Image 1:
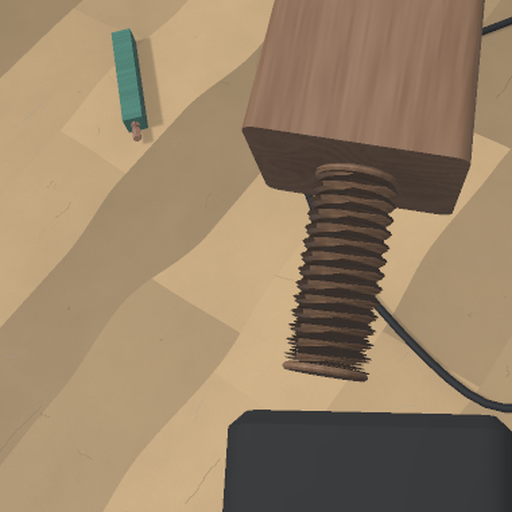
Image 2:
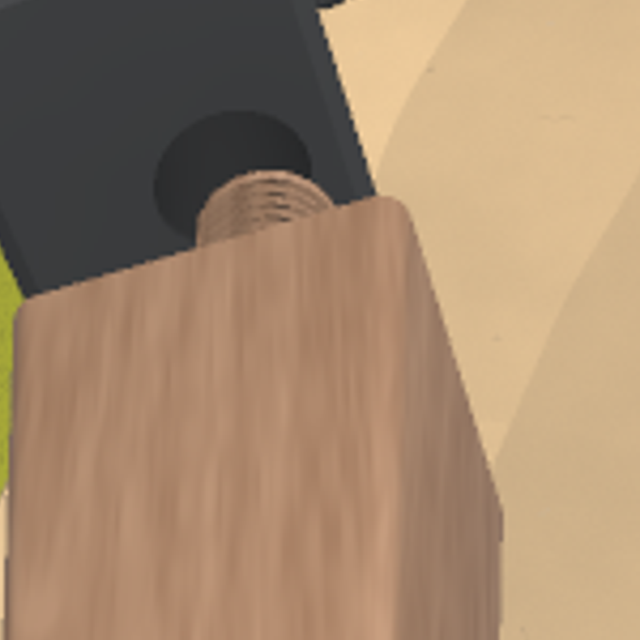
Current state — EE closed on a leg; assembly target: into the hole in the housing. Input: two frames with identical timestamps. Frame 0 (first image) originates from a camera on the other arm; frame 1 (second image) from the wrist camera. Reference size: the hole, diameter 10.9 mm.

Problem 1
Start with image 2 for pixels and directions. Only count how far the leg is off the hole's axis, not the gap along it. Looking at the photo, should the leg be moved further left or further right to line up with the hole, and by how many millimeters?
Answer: Further left, 1.4 mm
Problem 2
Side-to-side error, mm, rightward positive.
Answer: 1.4 mm
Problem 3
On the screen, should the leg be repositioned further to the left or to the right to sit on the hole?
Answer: It should be repositioned further to the left.
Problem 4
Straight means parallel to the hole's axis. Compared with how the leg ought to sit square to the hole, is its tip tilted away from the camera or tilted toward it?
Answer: Away from the camera
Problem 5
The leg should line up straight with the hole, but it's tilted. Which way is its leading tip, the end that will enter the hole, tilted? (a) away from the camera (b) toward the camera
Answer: a
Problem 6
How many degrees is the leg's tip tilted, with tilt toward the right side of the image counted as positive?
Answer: 8°
